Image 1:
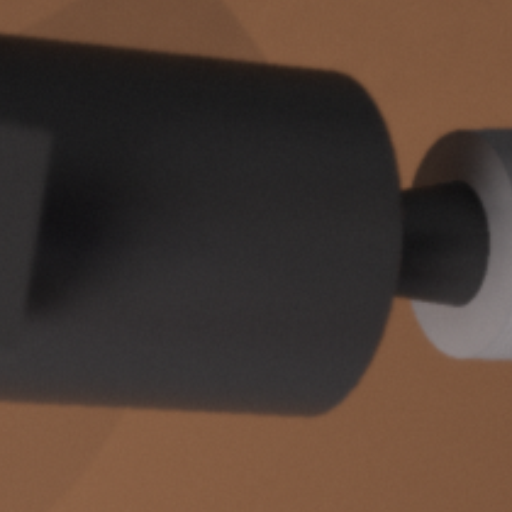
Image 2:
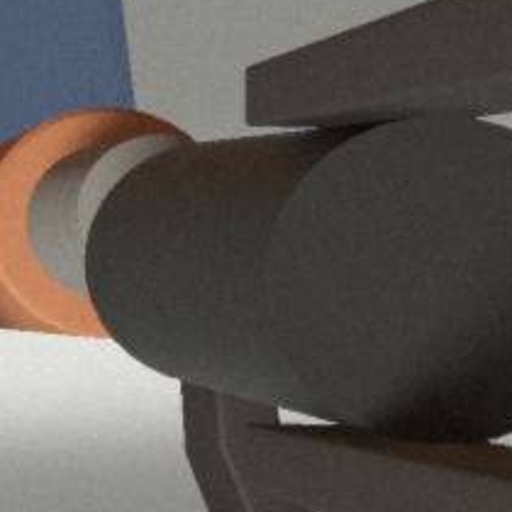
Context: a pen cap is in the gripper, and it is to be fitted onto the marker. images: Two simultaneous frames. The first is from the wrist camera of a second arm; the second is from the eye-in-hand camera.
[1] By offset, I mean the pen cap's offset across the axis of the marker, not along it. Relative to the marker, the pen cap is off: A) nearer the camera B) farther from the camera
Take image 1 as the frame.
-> A
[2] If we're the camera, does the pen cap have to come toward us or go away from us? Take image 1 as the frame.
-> away from us
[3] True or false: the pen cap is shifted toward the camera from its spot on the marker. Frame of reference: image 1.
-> True
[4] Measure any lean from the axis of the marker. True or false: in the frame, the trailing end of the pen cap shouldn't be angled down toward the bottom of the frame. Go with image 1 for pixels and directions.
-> False
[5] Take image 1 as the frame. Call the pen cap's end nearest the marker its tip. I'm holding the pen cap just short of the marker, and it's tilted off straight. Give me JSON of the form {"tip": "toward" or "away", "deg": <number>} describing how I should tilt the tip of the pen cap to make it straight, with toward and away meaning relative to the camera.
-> {"tip": "toward", "deg": 3.5}
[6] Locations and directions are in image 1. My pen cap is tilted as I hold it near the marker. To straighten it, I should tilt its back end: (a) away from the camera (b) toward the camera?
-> a
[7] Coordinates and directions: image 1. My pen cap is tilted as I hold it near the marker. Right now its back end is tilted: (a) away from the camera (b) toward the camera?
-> b
